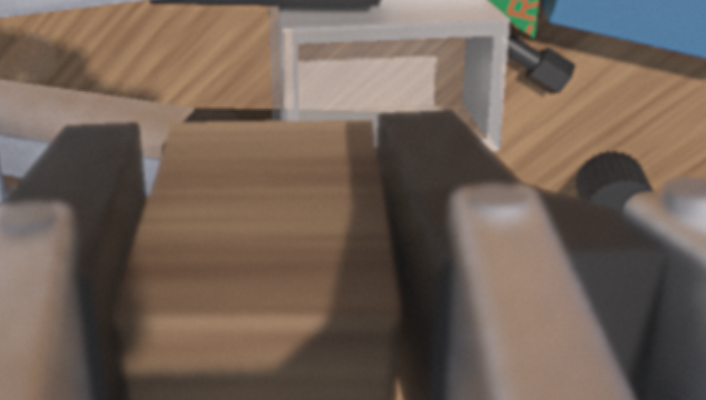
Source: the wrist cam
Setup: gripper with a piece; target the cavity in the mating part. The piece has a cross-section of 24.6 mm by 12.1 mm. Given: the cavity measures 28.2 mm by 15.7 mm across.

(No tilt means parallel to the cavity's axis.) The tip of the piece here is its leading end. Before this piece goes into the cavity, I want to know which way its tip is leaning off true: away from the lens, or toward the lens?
Toward the lens
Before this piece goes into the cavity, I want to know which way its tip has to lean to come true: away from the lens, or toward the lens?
Away from the lens
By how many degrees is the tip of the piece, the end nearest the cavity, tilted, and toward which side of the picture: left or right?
5.0° to the right
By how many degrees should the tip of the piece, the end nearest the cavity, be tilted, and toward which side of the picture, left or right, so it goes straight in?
5.0° to the left
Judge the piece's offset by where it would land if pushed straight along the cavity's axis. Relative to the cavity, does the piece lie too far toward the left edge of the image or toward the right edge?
It lies too far toward the left edge.
